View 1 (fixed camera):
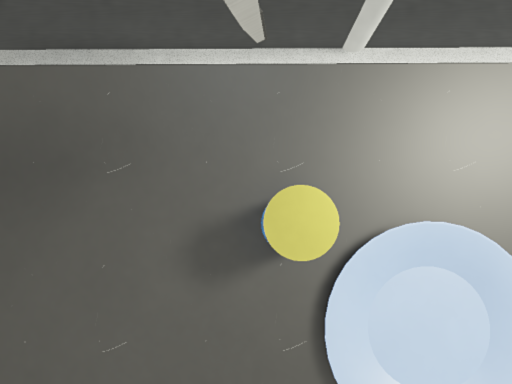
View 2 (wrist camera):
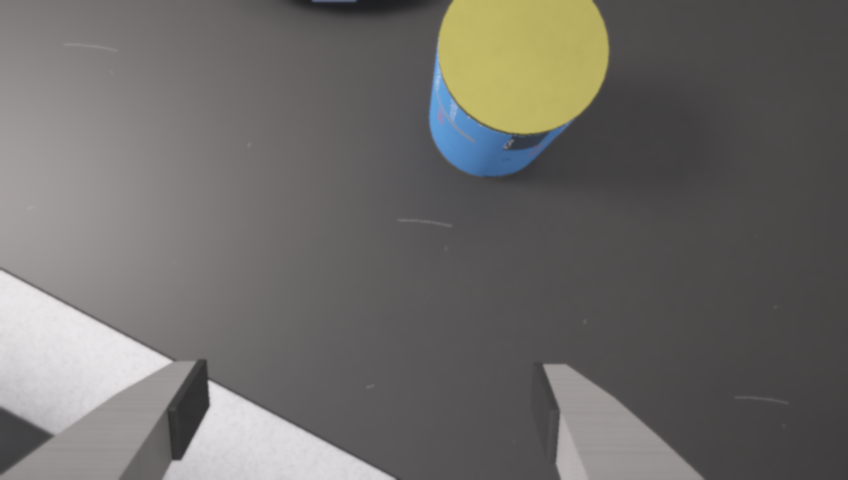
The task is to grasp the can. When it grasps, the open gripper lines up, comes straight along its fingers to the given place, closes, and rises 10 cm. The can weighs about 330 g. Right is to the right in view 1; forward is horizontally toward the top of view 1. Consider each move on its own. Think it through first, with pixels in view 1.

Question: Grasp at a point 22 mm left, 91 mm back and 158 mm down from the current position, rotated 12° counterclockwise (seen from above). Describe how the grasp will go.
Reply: Open fingertips: (241, 213) and (293, 170)
Their height above the table: 87 mm
Way in: clear.
Between the pads: nothing. They close 3 mm to the side of it.
Answer: The fingers miss it, and close on air.

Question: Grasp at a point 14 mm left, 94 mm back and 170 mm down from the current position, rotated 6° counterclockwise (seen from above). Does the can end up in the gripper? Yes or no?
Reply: Open fingertips: (247, 213) and (302, 177)
Their height above the table: 75 mm
Way in: clear.
The fingers overlap it by 11 mm from their tips.
They meet a corner or a slope.
That's too steep for friction to hold.
Answer: No
